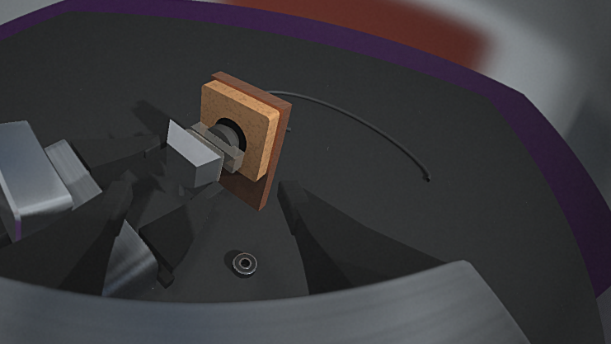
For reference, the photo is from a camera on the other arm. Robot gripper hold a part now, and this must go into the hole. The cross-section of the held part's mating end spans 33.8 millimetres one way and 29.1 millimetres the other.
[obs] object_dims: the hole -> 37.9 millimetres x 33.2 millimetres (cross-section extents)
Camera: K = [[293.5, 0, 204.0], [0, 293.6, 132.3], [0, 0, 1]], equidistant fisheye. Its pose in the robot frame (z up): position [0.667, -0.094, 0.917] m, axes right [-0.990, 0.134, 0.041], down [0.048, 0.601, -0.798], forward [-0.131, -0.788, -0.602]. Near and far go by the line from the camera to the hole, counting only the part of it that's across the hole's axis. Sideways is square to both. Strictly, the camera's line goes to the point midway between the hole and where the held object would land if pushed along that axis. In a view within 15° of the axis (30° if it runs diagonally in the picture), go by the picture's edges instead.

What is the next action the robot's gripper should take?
Turn the part 5 deg counterclockwise, as seen from its tail end. Then guide it straight in.
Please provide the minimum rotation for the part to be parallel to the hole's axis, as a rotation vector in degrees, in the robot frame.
[0, 0, 0]
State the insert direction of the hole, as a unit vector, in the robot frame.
[-0.79, -0.61, 0.00]
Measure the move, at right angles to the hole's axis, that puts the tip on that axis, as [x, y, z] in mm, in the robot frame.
[-0.2, 0.3, 0.8]
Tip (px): (229, 137)
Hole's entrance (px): (229, 137)
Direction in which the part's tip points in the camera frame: [0.70, -0.41, 0.59]
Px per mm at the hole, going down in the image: 1.3
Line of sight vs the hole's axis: 50 deg
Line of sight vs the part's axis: 51 deg
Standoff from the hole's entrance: 0 mm
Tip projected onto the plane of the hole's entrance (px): (229, 137)
